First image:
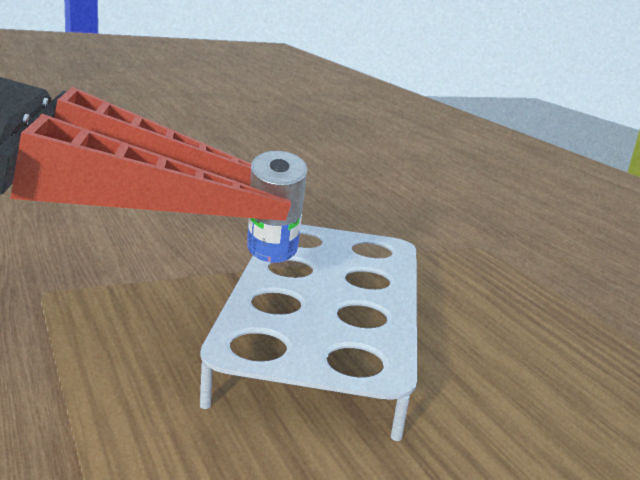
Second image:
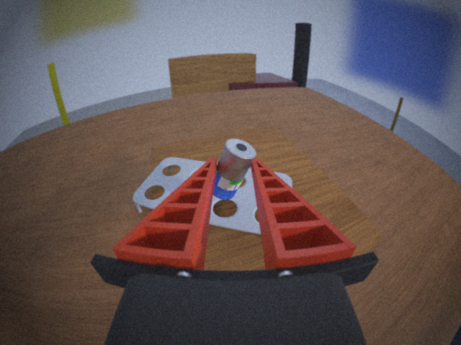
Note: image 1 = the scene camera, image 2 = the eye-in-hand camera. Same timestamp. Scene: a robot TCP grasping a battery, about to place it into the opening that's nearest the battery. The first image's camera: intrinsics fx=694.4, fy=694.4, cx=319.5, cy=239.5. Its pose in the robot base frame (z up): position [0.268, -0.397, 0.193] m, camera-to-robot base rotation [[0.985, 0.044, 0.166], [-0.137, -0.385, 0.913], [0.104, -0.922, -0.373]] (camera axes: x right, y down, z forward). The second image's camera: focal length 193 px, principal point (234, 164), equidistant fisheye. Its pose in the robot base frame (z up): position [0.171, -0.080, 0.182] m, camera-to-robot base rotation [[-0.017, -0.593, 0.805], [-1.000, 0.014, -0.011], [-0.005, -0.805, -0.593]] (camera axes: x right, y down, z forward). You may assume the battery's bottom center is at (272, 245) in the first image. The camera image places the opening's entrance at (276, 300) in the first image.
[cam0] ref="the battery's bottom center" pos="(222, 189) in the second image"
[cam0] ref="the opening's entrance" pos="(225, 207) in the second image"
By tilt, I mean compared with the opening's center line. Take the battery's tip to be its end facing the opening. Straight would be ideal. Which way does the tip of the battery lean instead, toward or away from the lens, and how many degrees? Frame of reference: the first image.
Away from the lens, 20°
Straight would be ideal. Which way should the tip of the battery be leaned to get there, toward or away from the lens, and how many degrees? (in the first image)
Toward the lens, 20°
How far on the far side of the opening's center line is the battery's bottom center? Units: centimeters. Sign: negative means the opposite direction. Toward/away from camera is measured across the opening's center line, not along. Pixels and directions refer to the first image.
0.1
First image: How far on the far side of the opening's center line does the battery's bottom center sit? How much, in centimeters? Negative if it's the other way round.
0.1
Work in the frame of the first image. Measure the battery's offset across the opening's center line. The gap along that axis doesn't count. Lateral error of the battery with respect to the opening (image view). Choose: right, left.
Left
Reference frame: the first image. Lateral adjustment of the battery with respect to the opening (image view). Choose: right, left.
Right
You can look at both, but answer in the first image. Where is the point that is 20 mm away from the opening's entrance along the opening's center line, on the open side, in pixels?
(279, 266)
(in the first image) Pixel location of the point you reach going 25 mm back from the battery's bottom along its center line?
(275, 207)
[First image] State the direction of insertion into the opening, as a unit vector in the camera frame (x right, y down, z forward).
[-0.10, 0.92, 0.37]
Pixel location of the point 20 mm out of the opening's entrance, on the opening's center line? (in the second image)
(224, 194)
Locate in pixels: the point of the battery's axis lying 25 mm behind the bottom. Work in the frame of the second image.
(230, 170)
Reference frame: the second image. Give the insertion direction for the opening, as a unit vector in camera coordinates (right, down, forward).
[0.00, 0.81, 0.59]
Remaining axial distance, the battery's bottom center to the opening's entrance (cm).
3.1 cm
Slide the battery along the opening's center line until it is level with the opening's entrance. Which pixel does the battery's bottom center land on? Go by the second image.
(223, 210)
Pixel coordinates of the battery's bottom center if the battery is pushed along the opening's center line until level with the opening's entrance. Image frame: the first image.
(268, 299)
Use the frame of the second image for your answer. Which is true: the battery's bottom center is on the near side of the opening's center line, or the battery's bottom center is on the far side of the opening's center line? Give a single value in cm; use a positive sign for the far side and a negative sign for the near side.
-0.4
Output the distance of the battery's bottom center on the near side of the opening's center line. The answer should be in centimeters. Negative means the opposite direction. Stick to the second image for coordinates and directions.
0.4
